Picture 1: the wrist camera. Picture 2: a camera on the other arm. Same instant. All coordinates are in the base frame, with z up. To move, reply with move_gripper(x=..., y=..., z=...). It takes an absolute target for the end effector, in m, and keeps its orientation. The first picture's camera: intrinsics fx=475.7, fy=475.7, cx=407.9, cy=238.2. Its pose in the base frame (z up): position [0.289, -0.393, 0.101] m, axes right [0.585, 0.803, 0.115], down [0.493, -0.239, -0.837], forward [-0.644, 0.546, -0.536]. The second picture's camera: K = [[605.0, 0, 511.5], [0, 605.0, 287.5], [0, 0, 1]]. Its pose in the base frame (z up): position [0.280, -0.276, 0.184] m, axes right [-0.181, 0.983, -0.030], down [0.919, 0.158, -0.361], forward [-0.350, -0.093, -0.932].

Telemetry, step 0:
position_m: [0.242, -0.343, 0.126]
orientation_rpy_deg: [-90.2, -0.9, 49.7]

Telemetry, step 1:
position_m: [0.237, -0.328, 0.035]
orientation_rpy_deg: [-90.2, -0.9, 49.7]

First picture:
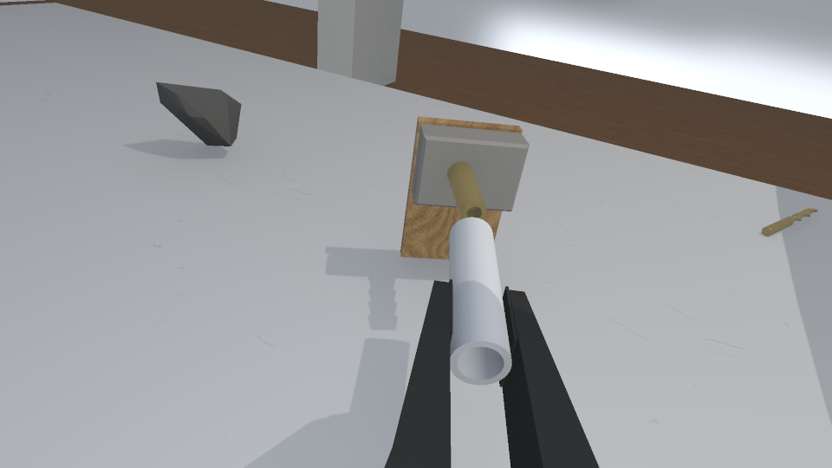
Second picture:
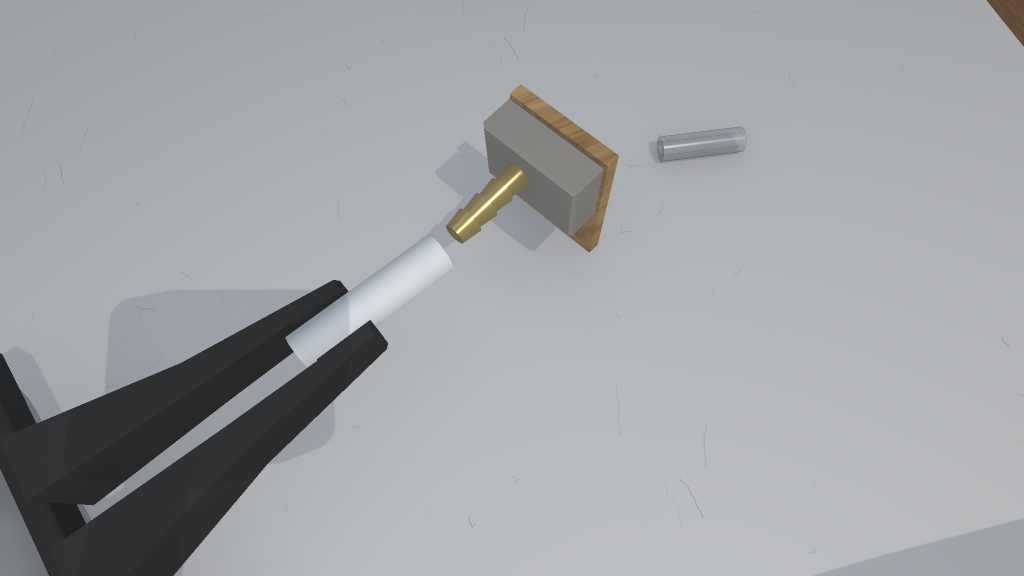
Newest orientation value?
[-90.2, -0.9, 49.7]
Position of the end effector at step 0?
[0.242, -0.343, 0.126]
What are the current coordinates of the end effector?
[0.237, -0.328, 0.035]
